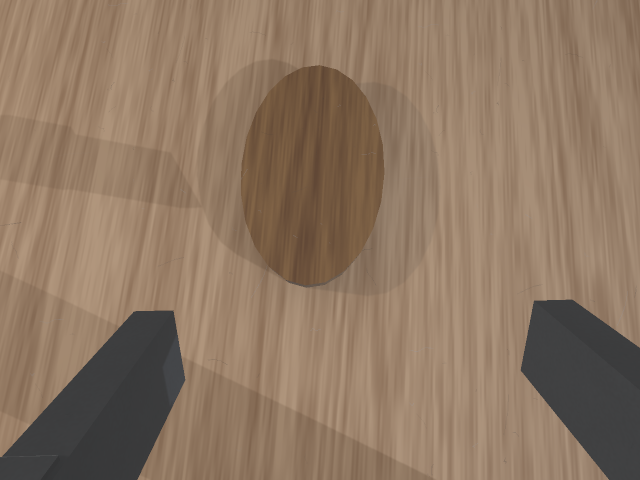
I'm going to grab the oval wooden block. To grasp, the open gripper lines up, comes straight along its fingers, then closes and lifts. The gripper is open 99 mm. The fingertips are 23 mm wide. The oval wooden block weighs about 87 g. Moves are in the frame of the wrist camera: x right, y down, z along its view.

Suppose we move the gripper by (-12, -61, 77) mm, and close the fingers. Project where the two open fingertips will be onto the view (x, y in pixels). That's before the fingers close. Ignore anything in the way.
(215, 178) and (414, 173)

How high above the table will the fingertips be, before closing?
31 mm

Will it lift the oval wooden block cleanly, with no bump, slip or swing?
No

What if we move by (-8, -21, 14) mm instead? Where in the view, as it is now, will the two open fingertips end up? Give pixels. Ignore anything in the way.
(170, 267) and (477, 259)
